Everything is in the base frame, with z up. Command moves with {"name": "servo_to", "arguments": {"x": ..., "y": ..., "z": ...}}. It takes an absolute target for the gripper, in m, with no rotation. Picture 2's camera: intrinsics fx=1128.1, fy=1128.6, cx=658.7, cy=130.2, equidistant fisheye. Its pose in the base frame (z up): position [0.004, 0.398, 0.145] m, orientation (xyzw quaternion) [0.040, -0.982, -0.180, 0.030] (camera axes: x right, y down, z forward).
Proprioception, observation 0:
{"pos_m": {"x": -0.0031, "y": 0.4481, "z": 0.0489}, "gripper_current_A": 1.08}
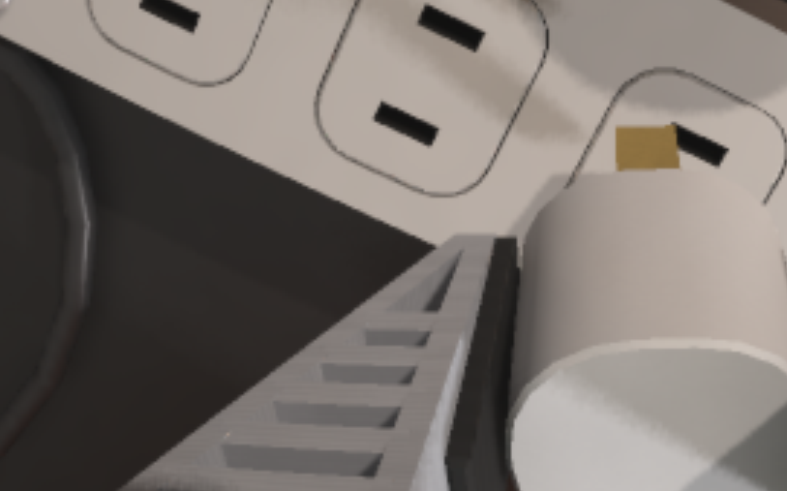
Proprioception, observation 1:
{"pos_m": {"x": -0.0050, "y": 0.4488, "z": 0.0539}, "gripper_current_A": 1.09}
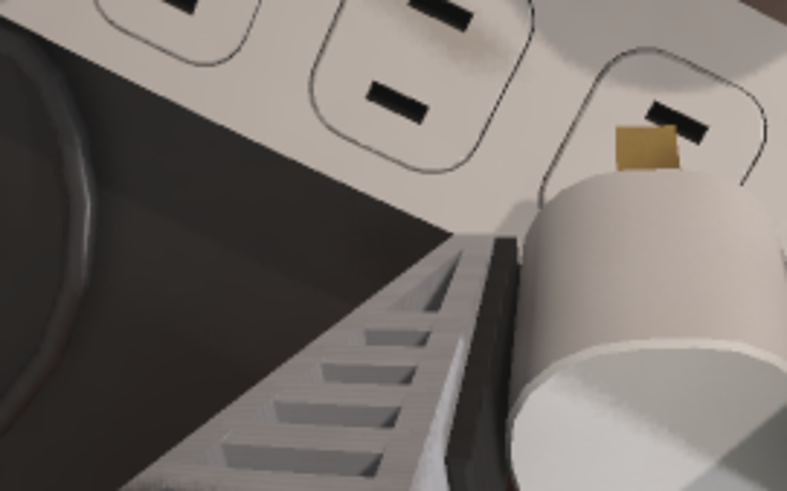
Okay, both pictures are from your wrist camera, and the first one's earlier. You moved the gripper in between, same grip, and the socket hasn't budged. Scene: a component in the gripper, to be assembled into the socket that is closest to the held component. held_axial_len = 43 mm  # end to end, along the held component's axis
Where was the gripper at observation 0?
{"x": -0.0031, "y": 0.4481, "z": 0.0489}

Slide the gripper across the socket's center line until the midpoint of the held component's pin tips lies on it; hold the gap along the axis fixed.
{"name": "servo_to", "arguments": {"x": -0.0065, "y": 0.4519, "z": 0.0539}}

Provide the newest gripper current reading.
1.09 A

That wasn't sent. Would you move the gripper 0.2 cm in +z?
{"name": "servo_to", "arguments": {"x": -0.0050, "y": 0.4488, "z": 0.0559}}
